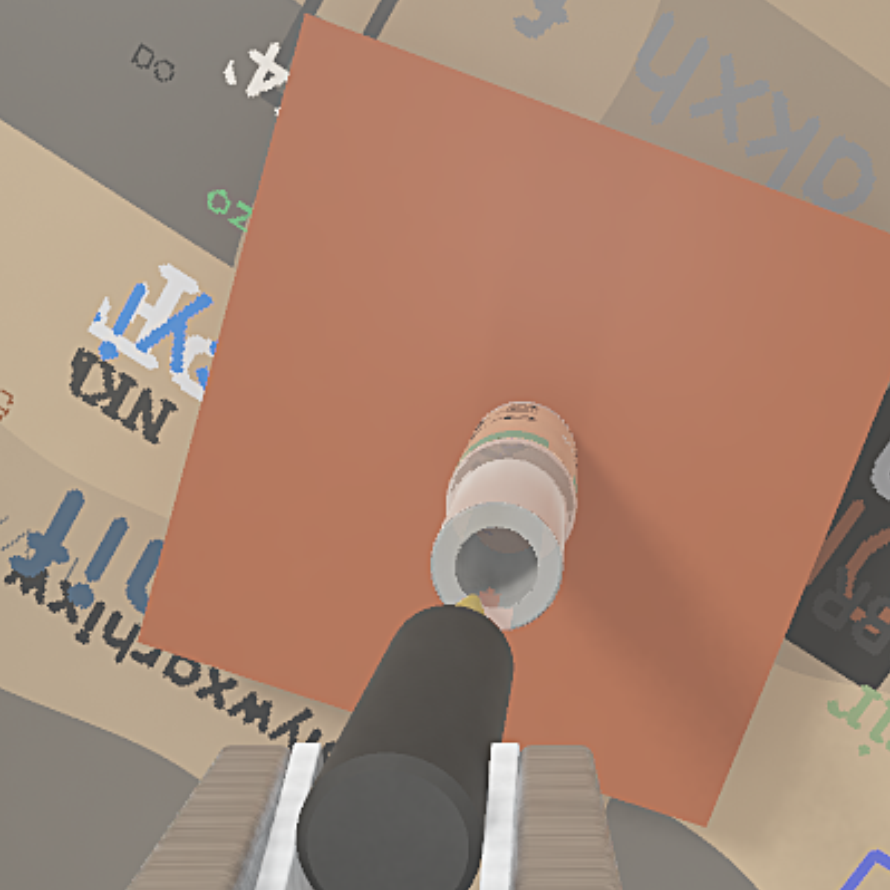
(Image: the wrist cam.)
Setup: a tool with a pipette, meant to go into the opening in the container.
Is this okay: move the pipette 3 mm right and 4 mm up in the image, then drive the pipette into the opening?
Not yet. Swing the pipette's back end 3 deg down in the image, pivoting on its tip. Then make that move, and guide it straight in.
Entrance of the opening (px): (496, 567)
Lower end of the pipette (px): (472, 602)
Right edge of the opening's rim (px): (538, 567)
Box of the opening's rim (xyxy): [455, 527, 538, 608]
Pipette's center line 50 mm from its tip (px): (437, 703)
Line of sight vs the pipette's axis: 13 deg
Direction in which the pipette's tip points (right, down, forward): [0.00, -0.26, 0.97]
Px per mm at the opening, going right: 7.4
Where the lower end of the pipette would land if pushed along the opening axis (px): (473, 599)
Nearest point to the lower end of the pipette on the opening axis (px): (495, 570)
